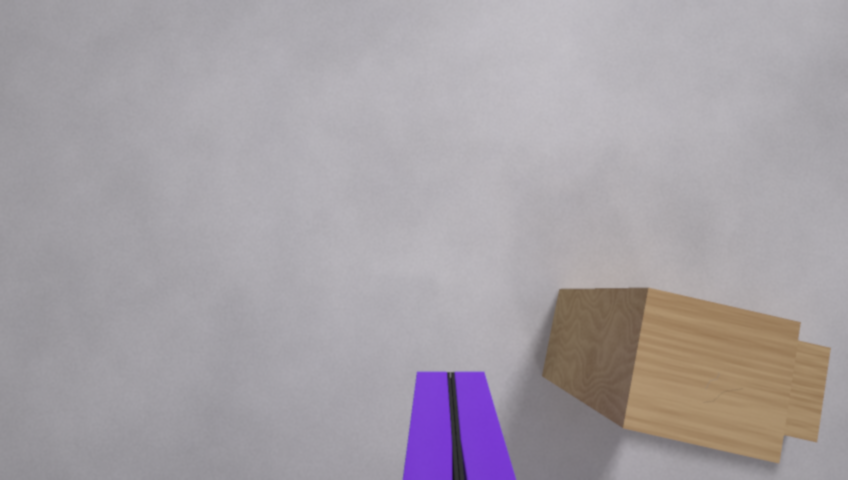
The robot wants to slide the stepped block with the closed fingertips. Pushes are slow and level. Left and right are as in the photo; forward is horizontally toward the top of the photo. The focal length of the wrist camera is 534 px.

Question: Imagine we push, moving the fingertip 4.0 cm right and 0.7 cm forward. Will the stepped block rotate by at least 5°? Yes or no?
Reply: No

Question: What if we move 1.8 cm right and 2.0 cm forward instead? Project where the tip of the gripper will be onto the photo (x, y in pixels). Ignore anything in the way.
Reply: [523, 310]

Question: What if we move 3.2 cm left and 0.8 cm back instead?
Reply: [313, 430]

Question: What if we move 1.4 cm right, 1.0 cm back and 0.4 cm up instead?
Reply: [508, 439]
